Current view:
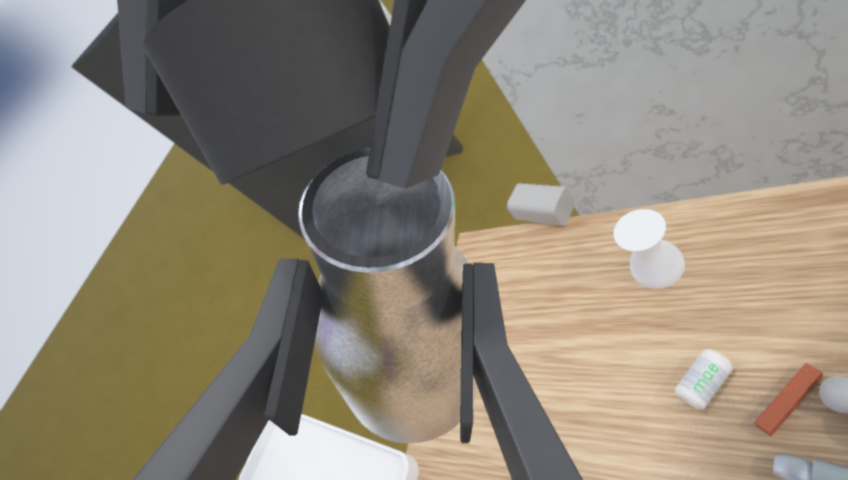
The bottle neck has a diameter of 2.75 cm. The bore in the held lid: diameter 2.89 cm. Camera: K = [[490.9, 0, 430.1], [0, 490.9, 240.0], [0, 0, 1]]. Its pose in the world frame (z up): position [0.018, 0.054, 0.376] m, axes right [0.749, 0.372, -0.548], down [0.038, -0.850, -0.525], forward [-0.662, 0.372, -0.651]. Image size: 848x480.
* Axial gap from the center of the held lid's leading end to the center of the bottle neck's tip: 13 mm
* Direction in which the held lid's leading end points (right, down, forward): [0.39, 0.88, 0.28]
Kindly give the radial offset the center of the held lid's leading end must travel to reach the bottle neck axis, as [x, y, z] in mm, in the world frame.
[6.6, 0.1, -4.0]
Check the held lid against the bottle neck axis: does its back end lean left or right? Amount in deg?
11.2 degrees left
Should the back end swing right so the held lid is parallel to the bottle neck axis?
Yes
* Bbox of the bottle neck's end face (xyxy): [301, 147, 451, 267]
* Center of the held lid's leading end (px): (322, 139)
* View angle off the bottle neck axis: 38.2 degrees
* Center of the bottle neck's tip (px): (376, 202)
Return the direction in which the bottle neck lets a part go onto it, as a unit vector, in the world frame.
[-0.51, -0.14, -0.85]
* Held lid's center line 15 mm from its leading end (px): (276, 46)
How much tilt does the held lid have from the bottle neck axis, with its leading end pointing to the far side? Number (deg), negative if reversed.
-42.6
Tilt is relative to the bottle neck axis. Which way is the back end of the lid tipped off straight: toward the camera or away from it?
The back end is tipped away from the camera.
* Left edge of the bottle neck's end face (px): (302, 220)
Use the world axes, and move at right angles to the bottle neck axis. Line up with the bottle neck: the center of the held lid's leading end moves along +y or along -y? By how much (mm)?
0 mm
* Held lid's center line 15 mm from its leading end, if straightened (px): (297, 58)
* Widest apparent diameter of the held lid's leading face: 217 px
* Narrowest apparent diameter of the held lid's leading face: 4 px
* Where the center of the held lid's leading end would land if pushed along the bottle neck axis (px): (338, 190)
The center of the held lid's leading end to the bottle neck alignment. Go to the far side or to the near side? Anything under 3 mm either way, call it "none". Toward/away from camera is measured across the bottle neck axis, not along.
Near side
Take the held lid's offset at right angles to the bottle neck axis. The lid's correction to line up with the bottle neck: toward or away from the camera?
Toward
